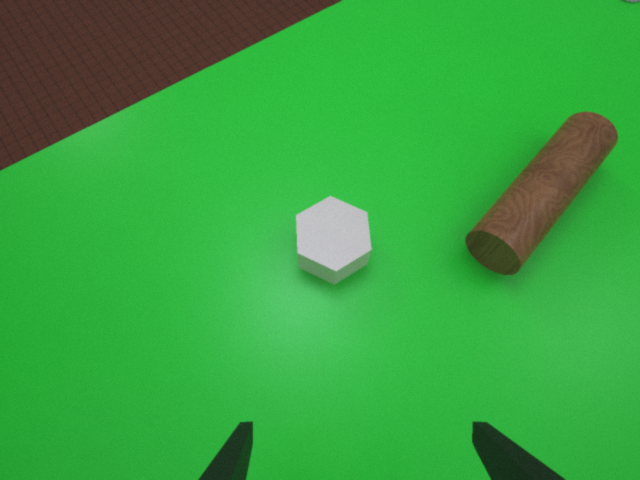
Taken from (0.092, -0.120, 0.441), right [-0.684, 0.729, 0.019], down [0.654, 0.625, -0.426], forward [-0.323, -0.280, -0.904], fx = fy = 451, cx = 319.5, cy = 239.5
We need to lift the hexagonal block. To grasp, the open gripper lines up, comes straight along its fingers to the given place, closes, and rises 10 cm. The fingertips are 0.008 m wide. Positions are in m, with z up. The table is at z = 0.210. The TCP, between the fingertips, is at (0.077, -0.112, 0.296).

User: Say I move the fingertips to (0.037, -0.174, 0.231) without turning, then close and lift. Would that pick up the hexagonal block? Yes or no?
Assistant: No

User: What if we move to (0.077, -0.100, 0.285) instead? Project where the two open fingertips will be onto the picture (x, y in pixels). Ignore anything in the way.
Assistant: (285, 463) and (494, 463)

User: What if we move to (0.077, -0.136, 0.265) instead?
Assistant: (219, 388) and (394, 389)

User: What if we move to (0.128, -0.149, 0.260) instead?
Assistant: (87, 472) and (272, 472)

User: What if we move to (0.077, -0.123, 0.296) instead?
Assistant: (229, 406) and (444, 406)
